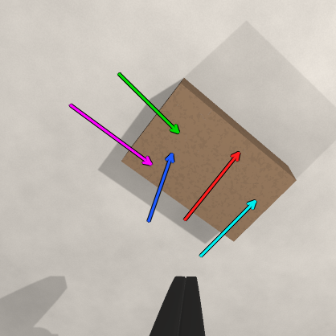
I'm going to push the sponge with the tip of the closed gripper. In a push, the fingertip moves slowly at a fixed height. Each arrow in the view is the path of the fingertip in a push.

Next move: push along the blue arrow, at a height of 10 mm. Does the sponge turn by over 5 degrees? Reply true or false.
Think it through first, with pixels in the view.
The push goes from [148, 220] to [171, 154].
In the view, it goes mostly up.
The center of mass is at [210, 163].
The push's line passes left of the center of mass.
Pushing up, left of the center of mass, turns it clockwise.
Answer: true
